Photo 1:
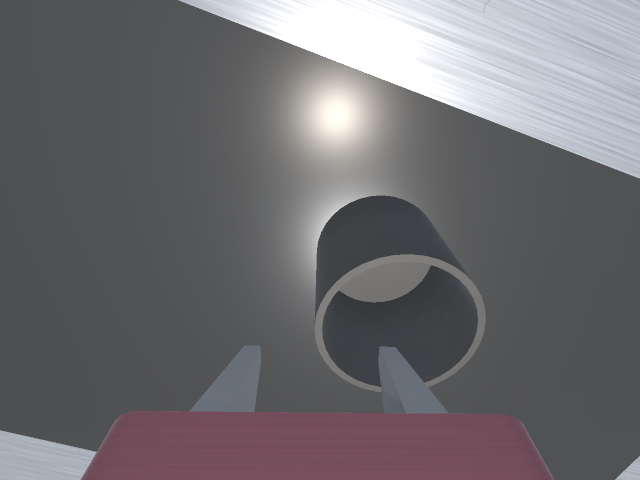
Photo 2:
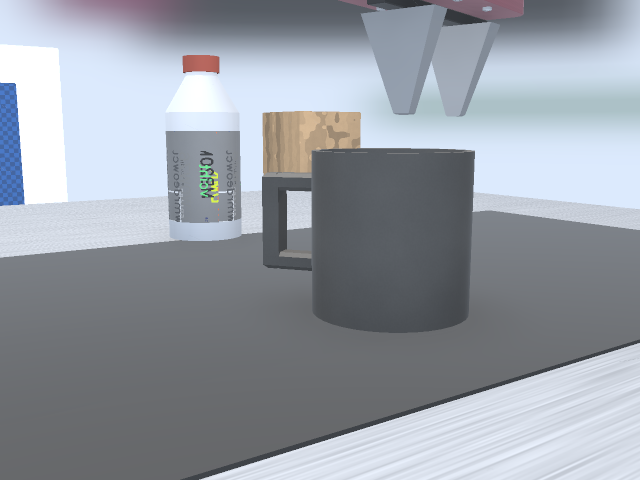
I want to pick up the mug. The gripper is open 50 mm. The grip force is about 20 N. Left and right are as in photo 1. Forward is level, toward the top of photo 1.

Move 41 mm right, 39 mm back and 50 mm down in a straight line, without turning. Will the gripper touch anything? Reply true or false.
true
